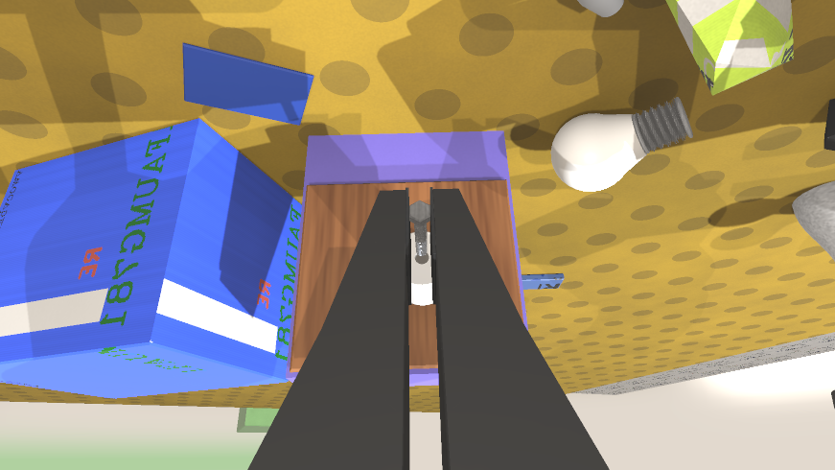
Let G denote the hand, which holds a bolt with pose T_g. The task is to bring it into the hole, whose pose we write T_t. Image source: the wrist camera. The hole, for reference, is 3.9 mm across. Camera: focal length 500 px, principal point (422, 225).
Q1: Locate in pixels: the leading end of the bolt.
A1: (421, 251)
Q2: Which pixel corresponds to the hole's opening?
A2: (421, 257)
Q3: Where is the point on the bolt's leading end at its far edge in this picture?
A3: (421, 246)
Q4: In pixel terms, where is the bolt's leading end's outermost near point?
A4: (421, 256)
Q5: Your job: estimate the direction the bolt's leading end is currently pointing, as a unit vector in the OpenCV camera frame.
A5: [0.02, 0.41, 0.91]
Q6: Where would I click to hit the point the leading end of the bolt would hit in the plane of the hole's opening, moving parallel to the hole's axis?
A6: (421, 257)
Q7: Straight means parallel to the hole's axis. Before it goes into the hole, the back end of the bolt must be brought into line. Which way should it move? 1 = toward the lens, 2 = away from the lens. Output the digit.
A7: 2
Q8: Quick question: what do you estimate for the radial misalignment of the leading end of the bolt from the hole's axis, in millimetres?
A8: 0 mm
